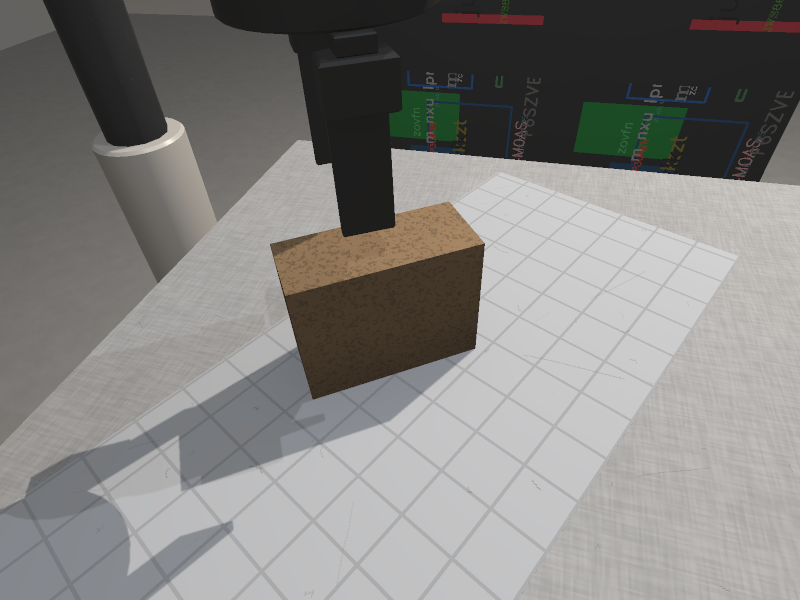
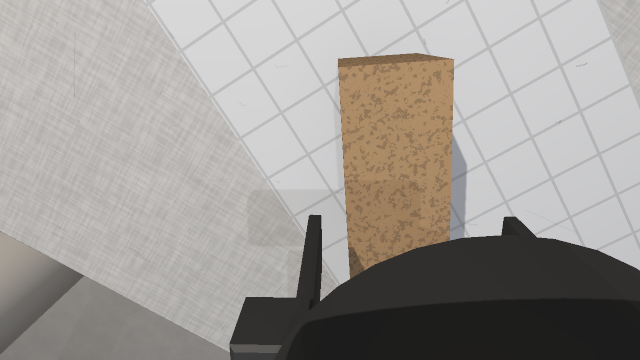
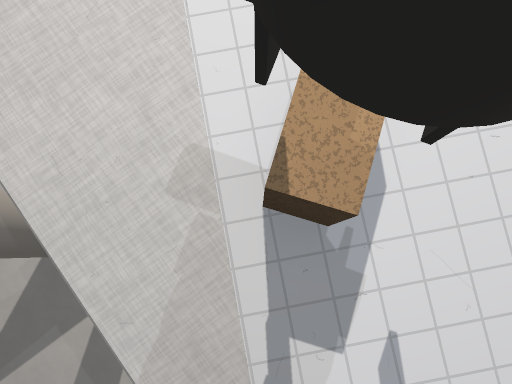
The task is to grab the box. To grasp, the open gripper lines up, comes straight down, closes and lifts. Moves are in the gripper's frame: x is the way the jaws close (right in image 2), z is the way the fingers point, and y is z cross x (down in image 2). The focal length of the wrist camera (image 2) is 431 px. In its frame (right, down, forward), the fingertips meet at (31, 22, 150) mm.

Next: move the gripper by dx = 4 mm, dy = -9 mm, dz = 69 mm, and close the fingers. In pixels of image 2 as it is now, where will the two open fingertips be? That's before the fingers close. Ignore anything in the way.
(333, 163) and (458, 164)

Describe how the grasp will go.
It's held firmly, and lifts cleanly.

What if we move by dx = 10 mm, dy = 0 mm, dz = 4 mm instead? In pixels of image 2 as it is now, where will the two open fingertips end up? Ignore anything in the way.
(350, 236) and (523, 238)

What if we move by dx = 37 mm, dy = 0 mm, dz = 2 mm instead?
(427, 241) and (605, 244)
